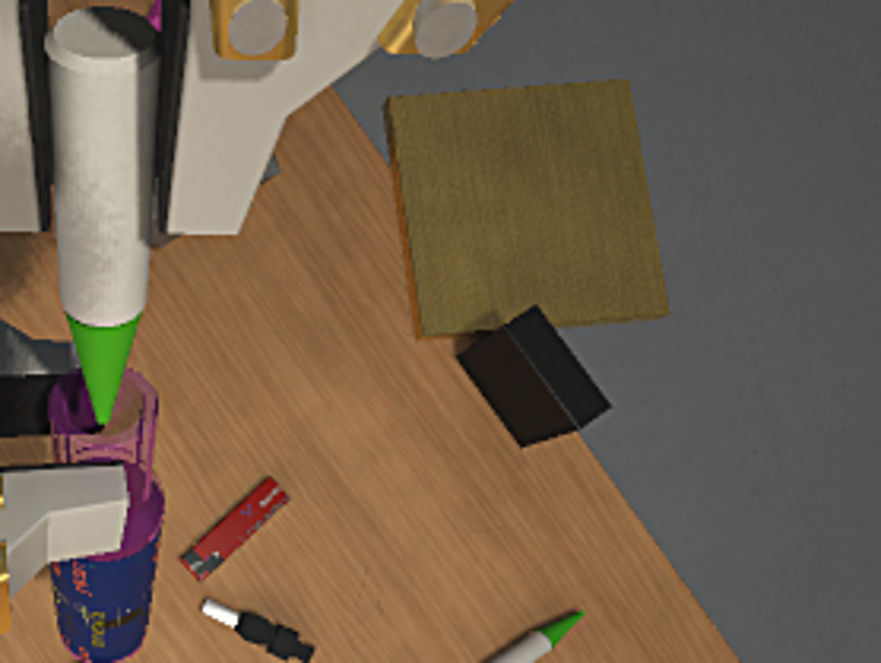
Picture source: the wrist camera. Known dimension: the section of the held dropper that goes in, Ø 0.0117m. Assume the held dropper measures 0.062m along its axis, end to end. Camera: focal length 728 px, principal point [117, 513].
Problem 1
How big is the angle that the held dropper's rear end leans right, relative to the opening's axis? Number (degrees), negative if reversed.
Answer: 0
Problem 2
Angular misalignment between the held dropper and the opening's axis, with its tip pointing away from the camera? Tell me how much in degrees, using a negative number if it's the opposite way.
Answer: 0
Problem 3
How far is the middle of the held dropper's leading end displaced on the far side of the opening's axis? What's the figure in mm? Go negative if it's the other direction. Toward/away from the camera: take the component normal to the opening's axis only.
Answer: -12.5
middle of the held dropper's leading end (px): [103, 418]
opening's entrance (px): [103, 402]
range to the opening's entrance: 14.4 cm
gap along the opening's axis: 10.8 mm
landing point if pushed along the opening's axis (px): [103, 454]
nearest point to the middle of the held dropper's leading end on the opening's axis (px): [103, 364]
